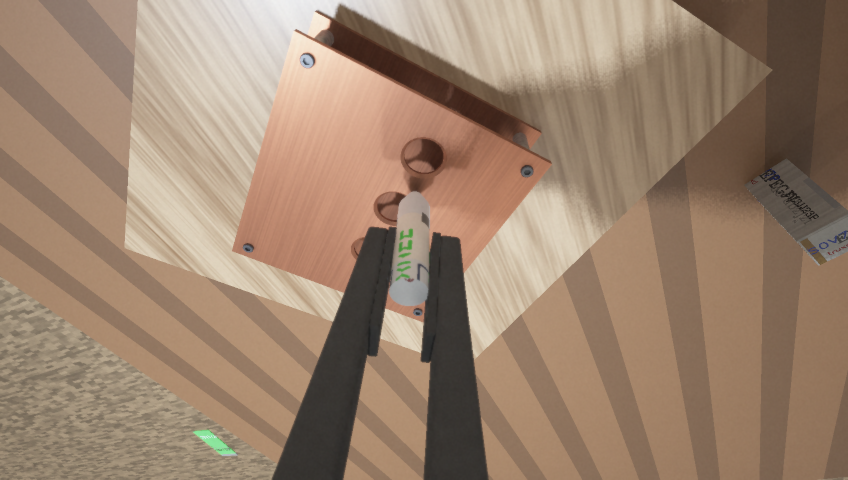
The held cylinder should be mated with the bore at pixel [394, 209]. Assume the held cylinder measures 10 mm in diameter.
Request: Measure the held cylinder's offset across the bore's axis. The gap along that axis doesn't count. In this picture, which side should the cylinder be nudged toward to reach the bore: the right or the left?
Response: It should be nudged toward the left.
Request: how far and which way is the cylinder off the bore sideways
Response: 6 mm right
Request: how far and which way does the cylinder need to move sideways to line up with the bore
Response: 6 mm left
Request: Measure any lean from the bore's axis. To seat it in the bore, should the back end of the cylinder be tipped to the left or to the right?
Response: left
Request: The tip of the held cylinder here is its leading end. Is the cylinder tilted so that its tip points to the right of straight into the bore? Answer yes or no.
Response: no
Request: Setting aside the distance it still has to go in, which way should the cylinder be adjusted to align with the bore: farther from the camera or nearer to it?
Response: Farther
